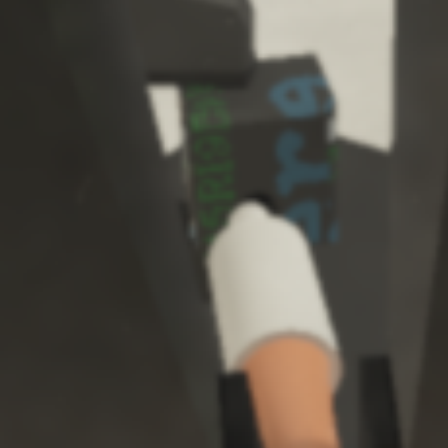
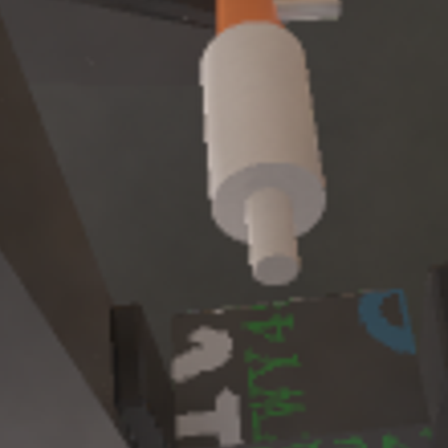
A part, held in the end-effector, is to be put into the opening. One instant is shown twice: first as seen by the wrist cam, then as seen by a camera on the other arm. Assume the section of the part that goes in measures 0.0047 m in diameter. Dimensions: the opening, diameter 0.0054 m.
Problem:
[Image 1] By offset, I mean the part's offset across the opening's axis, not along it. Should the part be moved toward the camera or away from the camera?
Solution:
away from the camera
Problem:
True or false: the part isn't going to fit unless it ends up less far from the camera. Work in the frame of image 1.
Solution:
False
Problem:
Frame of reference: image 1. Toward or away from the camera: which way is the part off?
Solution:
Toward the camera
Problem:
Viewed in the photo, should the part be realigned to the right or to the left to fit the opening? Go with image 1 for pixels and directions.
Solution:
Right
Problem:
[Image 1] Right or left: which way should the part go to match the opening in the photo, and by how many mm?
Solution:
Right, 1.4 mm
